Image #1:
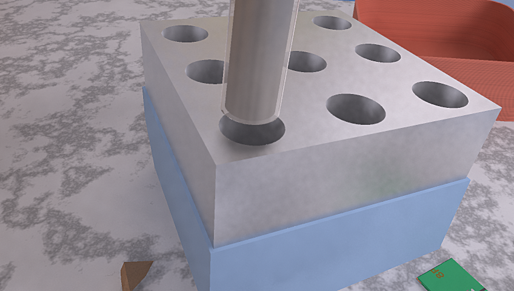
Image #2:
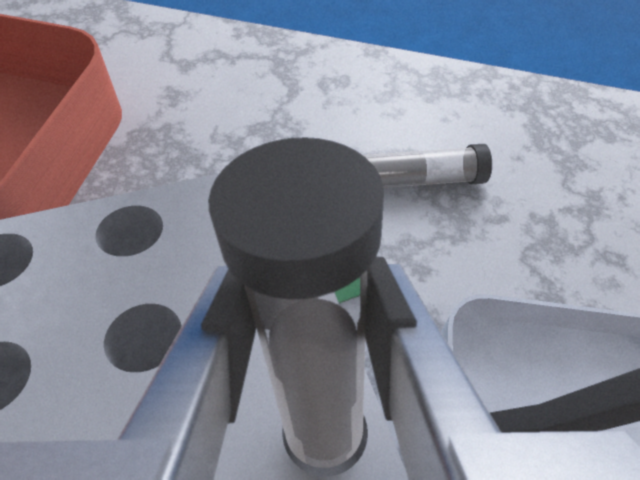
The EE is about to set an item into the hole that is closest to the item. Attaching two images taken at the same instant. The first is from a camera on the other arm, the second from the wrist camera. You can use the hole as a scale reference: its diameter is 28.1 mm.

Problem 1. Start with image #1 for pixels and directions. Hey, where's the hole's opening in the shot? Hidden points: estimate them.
(252, 125)
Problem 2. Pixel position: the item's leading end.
(249, 111)
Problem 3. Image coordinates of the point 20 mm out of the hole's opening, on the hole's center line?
(256, 83)
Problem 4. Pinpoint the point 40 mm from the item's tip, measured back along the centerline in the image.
(262, 13)
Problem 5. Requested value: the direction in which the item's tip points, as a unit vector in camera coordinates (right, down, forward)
[-0.13, 0.84, 0.53]
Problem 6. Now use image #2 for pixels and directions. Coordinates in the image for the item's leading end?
(324, 428)
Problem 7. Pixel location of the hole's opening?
(325, 430)
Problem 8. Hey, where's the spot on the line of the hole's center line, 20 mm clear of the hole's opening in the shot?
(326, 408)
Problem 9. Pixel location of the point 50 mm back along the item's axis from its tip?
(314, 349)
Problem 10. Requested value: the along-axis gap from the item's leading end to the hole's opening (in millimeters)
6.8 mm
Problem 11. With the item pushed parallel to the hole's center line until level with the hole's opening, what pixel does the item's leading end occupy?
(323, 435)
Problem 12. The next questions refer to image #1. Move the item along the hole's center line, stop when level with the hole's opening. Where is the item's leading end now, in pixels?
(248, 125)
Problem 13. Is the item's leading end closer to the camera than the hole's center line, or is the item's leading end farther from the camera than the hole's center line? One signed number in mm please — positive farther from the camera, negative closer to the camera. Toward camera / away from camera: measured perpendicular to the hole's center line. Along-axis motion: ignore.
+0.2
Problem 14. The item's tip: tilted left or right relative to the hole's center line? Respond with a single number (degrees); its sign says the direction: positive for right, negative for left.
-3
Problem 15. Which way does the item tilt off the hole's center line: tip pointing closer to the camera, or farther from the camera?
closer
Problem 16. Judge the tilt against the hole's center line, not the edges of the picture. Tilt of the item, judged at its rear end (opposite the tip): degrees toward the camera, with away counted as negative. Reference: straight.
-4°
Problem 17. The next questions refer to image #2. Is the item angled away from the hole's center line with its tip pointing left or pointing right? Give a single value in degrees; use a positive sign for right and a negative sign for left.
+4
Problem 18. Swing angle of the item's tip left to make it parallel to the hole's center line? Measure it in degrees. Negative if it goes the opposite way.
+4
